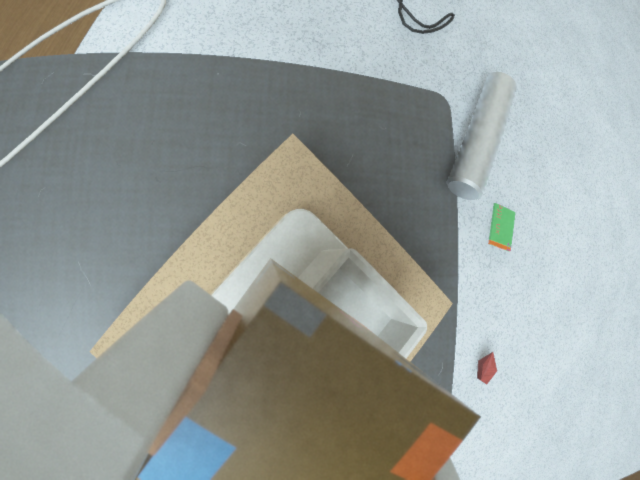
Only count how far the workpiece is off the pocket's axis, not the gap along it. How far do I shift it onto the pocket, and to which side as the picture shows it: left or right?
29 mm to the right
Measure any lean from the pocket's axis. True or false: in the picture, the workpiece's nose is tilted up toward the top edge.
True
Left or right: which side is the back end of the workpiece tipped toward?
Left
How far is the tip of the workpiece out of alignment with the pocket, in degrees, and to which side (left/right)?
9 degrees, right
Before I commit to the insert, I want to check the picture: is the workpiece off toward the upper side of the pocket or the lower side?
It's off toward the upper side in the picture.
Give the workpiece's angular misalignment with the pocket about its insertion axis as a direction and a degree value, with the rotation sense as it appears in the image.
anticlockwise 7 deg
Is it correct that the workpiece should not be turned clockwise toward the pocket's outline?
No
